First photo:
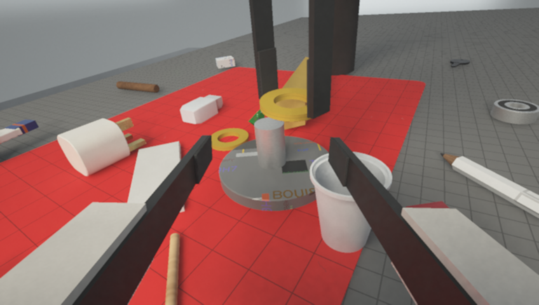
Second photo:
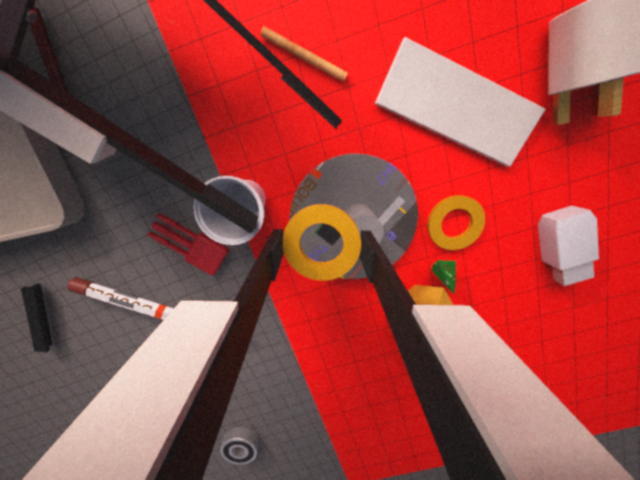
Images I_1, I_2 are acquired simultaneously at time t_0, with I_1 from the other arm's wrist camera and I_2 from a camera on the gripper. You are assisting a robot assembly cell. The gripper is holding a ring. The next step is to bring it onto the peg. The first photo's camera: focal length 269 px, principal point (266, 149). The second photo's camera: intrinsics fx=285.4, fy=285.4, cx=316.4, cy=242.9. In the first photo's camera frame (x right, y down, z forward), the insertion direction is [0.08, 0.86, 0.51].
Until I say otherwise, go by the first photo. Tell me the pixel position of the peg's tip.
(269, 123)
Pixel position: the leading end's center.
(291, 106)
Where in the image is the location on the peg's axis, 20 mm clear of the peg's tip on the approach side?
(266, 94)
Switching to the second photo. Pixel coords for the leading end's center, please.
(321, 242)
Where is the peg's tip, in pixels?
(364, 233)
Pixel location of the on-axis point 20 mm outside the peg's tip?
(371, 245)
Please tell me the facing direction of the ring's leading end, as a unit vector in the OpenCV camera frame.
[0.09, -0.31, 0.95]
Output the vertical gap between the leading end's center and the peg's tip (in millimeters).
18 mm
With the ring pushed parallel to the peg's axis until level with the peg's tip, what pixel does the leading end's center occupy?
(321, 231)
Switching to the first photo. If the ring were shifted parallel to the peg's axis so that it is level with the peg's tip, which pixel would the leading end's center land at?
(292, 134)
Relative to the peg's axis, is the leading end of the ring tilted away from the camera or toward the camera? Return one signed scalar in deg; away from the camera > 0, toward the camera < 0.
4
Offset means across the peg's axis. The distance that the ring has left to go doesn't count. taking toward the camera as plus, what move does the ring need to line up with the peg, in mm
-18 mm
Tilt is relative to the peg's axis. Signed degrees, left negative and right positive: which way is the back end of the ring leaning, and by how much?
+3°
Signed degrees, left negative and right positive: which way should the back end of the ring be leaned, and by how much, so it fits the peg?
-3°
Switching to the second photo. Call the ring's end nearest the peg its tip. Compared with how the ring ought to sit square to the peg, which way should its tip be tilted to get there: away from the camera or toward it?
Toward it
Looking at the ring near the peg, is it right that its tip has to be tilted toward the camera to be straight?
Yes
